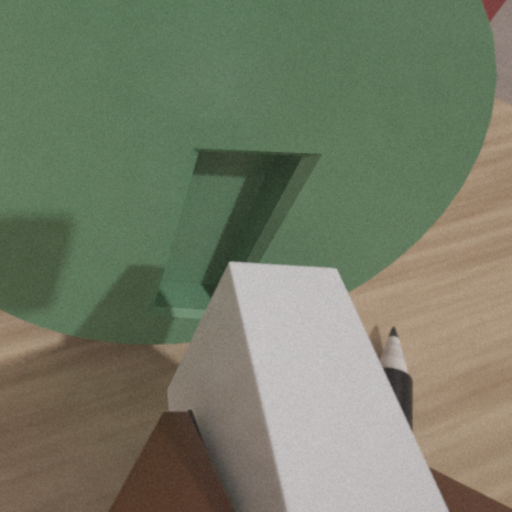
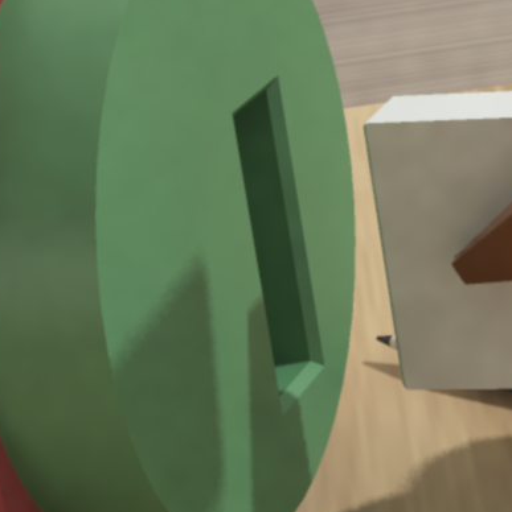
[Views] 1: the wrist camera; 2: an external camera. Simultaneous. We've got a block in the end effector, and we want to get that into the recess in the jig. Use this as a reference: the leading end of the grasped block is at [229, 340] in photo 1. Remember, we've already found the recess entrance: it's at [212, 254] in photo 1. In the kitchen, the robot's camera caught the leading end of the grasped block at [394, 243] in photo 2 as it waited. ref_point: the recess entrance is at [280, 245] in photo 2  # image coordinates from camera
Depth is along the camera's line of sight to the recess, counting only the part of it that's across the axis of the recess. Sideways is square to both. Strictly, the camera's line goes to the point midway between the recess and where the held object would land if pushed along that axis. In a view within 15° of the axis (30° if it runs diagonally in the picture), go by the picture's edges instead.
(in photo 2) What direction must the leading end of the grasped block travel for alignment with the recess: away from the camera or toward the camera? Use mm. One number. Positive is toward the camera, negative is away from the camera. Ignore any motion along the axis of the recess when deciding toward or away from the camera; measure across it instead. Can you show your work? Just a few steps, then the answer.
Photo 2: leading end at [394, 243], recess at [280, 245]
Photo 1: leading end at [229, 340], recess at [212, 254]
Let g be the gap along the axis, d the offset away from photo 2's camera, and s the offset downward in photo 2
s ≈ 0.2 mm
In photo 2 it looks 21.2 mm out along the axis: 0.93 g + 0.38 d = 21.2
In photo 1 it looks -0.2 mm across the axis (right is positive): 0.74 d - 0.67 s = -0.2
Solving: g = 22.8 mm, d = -0.1 mm
Answer: -0.1
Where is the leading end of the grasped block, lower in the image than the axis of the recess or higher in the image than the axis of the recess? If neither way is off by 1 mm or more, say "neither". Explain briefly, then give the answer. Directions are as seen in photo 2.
Leading end at [394, 243], recess at [280, 245]
Gap along the axis ≈ 22.9 mm
Pushed straight in, it lands at [280, 246]
Its miss has a component of 1.2 px down in the image
Scale that way ≈ 5.29 px/mm
Offset = 1.2 / 5.29 = 0.2 mm
Answer: neither
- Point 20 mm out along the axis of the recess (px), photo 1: [227, 327]
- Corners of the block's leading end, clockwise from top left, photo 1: [232, 261], [325, 267], [227, 389], [171, 385]
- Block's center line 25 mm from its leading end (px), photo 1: [257, 480]
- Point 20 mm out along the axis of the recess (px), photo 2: [380, 242]
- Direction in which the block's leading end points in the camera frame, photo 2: [-0.96, 0.03, 0.28]
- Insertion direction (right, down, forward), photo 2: [-0.96, 0.03, 0.27]
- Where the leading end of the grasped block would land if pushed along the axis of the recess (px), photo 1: [212, 255]
